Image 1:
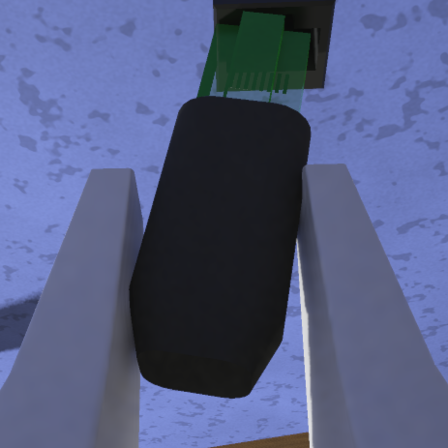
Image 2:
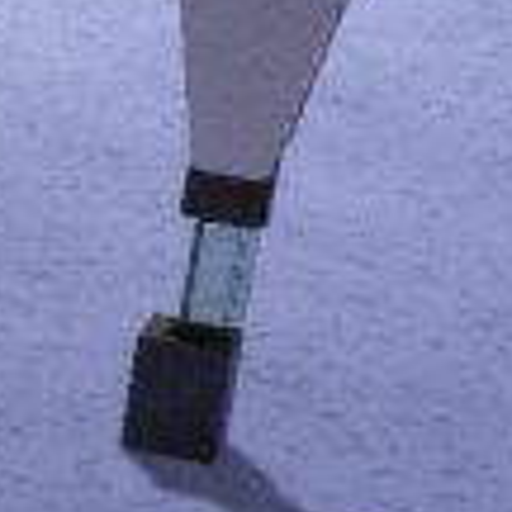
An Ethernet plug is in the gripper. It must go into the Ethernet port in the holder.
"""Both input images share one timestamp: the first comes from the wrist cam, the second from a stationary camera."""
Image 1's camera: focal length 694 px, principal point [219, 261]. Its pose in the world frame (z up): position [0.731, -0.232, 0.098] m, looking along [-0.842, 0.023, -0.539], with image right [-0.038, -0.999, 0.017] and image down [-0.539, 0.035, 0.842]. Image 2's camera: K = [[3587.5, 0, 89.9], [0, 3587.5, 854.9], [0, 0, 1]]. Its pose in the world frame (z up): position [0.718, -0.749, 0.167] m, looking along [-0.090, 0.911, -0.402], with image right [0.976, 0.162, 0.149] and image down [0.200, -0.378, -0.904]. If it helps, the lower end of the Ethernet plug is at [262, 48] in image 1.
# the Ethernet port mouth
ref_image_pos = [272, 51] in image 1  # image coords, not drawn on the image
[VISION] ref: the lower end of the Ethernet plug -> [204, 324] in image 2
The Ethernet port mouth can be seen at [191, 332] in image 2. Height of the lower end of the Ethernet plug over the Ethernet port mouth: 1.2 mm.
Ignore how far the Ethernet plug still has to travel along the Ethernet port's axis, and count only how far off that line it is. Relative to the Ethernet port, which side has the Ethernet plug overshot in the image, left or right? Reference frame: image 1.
Left

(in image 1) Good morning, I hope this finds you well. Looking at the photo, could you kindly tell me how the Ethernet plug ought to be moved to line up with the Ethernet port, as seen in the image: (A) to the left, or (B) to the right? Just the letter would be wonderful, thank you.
B

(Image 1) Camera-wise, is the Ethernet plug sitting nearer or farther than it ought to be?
nearer

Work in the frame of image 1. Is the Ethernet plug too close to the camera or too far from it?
Too close

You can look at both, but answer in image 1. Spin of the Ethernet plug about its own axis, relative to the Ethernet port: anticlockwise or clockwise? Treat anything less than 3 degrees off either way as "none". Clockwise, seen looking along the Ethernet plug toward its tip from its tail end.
none

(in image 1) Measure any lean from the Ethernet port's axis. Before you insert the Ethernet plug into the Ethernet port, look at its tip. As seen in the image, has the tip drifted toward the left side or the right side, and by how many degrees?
The right side, 10.8 degrees

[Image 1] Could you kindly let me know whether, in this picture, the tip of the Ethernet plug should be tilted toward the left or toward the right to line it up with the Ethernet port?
The tip should be tilted toward the left.
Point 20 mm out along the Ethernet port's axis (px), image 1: [282, 171]
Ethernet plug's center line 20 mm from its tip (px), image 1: [237, 170]
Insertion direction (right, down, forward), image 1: [-0.02, -0.84, 0.54]
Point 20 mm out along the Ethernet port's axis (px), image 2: [214, 199]
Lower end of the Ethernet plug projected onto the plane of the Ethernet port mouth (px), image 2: [203, 331]
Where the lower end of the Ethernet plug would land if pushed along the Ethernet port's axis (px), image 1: [261, 42]

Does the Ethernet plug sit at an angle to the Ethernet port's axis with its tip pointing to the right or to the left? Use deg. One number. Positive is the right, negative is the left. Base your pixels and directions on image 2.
-1.0
